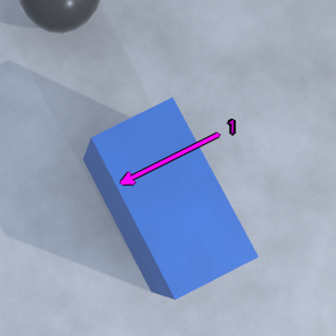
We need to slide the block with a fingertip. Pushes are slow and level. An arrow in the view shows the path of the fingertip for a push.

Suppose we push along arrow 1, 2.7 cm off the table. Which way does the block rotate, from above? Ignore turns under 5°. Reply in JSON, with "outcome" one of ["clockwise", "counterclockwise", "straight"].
{"outcome": "counterclockwise"}
